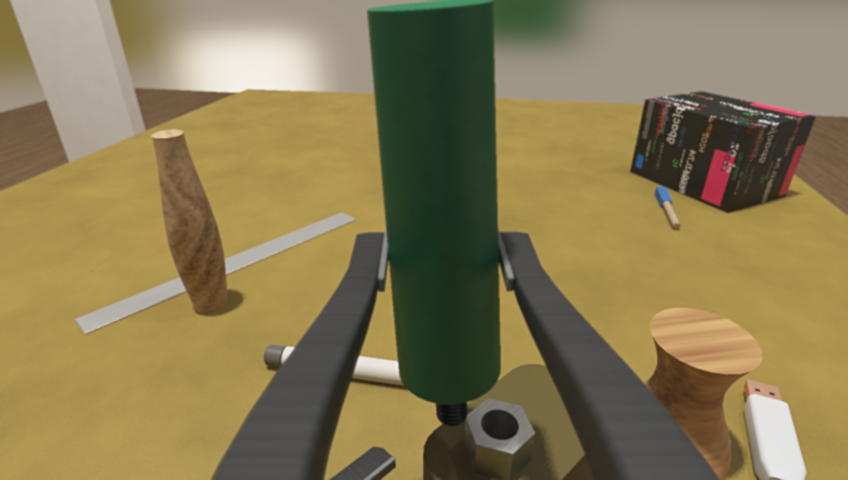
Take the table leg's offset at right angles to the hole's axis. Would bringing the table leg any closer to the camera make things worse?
No
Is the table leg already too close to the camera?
No
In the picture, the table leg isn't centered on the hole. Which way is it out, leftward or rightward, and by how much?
Leftward, 15 mm
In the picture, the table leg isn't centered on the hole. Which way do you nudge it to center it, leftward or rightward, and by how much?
Rightward, 15 mm
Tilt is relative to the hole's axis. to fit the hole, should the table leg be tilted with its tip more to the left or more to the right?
left
